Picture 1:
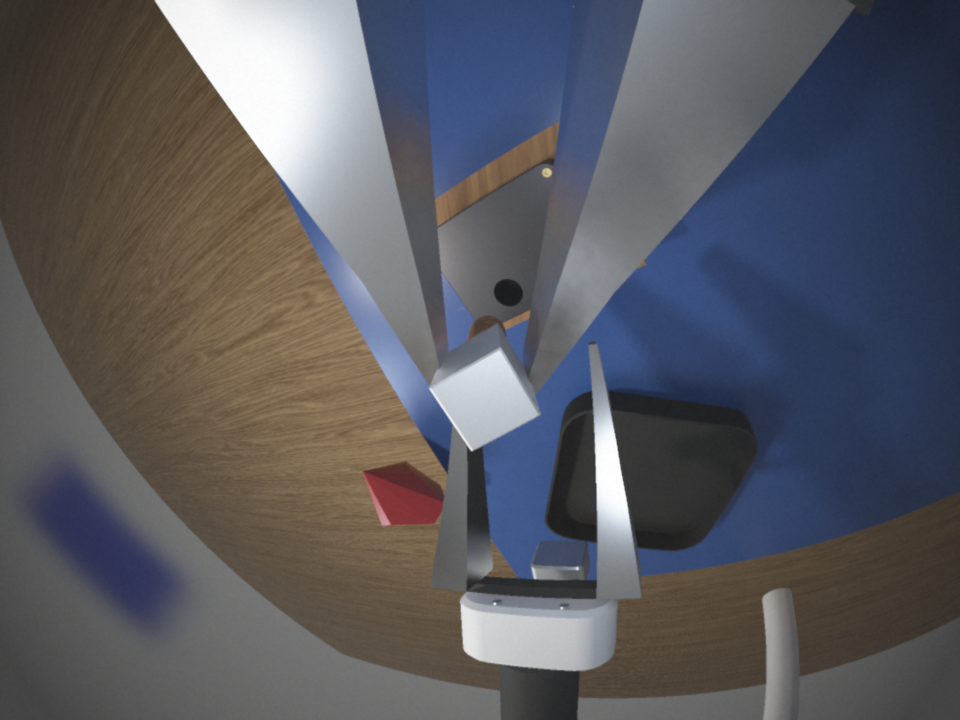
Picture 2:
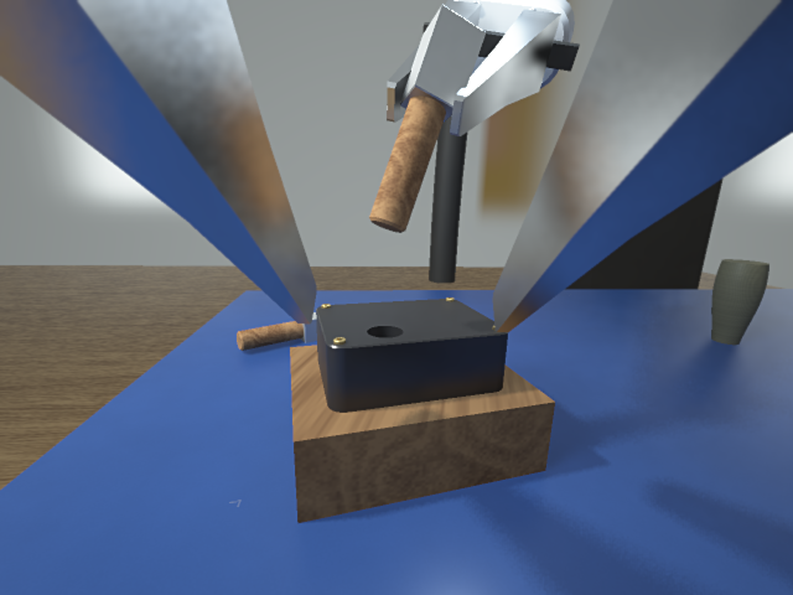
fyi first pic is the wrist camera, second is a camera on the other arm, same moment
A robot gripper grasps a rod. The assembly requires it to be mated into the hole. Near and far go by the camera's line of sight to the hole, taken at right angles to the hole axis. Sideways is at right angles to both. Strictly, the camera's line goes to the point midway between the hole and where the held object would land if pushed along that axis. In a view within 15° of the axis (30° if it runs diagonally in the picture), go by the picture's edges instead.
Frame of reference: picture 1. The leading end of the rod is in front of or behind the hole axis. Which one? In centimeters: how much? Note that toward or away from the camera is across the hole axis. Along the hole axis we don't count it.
0.00 cm

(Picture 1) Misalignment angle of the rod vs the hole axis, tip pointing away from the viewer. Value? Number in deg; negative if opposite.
+22

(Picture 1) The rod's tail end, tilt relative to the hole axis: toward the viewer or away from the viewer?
Toward

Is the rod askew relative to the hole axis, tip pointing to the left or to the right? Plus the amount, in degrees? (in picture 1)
5° left

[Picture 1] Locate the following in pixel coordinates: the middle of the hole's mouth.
(508, 292)

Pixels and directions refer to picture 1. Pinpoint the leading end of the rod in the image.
(487, 332)

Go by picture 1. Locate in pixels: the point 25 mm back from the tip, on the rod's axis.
(487, 345)

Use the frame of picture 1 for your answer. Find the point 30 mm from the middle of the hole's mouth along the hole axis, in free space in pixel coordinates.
(495, 317)

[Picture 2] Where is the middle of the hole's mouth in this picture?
(385, 331)

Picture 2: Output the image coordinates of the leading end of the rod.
(386, 226)

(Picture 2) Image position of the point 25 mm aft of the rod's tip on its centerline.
(406, 169)

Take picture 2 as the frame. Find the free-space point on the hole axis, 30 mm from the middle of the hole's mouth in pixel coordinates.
(386, 265)

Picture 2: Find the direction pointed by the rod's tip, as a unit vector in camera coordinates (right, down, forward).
[-0.33, 0.94, 0.01]

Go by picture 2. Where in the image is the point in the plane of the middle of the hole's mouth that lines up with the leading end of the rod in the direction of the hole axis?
(385, 331)

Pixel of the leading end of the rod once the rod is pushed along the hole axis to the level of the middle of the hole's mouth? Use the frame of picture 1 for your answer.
(508, 292)
